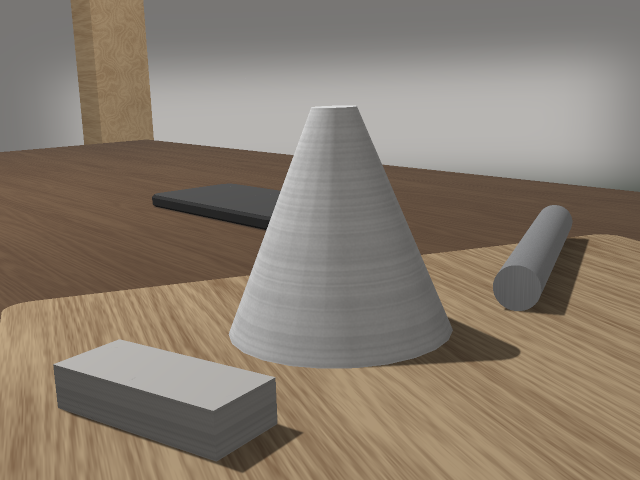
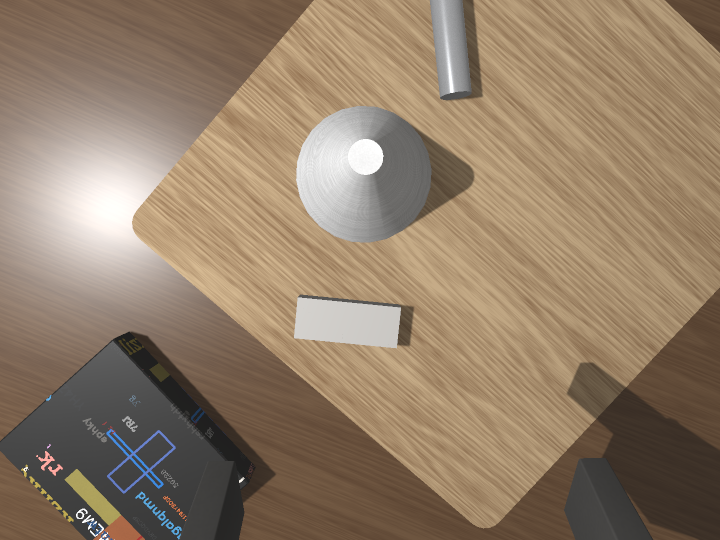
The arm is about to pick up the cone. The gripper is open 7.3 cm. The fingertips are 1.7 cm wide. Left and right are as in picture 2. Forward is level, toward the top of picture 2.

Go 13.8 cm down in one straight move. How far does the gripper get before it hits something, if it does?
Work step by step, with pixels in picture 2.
Path of the gripper's tip: (405, 486) to (380, 346)
Height above the table: 20.0 cm to 6.2 cm
Nothing is in the way.
Answer: All the way
